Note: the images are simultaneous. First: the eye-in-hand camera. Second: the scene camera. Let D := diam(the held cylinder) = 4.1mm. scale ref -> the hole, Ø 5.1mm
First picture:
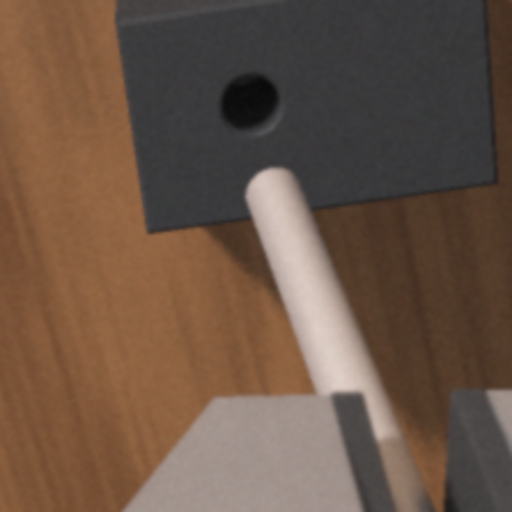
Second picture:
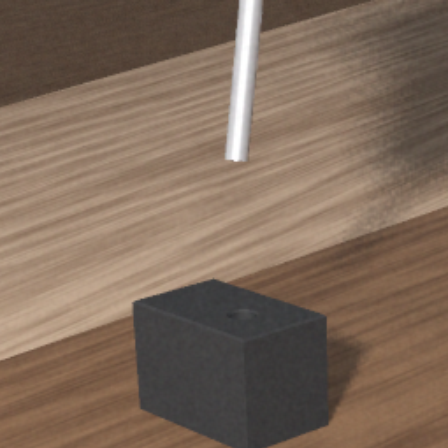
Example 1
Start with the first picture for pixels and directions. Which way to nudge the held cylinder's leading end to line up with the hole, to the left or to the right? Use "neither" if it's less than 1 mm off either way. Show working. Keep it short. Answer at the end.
Leading end at (273, 192), hole at (251, 105)
Gap along the axis ≈ 27.3 mm
Pushed straight in, it lands at (250, 105)
Its miss has a component of 0.8 px to the left
Scale that way ≈ 11.33 px/mm
Offset = 0.8 / 11.33 = 0.1 mm
=> neither
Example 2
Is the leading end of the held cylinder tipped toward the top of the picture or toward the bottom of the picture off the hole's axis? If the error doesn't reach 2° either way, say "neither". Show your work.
Leading end at (273, 192)
30 mm back along its center line: (371, 445)
If it were straight, that would be at (310, 338)
The difference has a component of 114.8 px toward the bottom of the picture
At about 15.61 px/mm, that's 114.8 / 15.61 = 7.4 mm
Its rear end leans asin(7.4 / 30) = 14° that way, so its leading end points toward the top of the picture
=> Up
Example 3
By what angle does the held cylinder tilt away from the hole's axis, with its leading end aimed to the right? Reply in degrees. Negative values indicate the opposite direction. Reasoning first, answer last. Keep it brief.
Leading end at (273, 192)
30 mm back along its center line: (371, 445)
If it were straight, that would be at (310, 338)
The difference has a component of 71.0 px to the right
At about 16.96 px/mm, that's 71.0 / 16.96 = 4.2 mm
Its rear end leans asin(4.2 / 30) = 8° that way, so its leading end points to the left
=> -8
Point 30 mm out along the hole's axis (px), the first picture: (276, 202)
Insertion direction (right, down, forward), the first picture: [0.03, -0.41, 0.91]
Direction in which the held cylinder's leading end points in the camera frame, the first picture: [-0.11, -0.62, 0.78]
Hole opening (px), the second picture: (242, 314)
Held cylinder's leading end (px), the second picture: (236, 160)
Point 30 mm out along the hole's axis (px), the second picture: (235, 144)
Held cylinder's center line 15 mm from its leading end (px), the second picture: (244, 69)
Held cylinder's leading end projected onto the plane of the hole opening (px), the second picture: (242, 314)
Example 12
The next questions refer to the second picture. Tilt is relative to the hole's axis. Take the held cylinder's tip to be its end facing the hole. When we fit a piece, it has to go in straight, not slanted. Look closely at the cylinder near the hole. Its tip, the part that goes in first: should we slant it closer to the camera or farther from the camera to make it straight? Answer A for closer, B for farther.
B
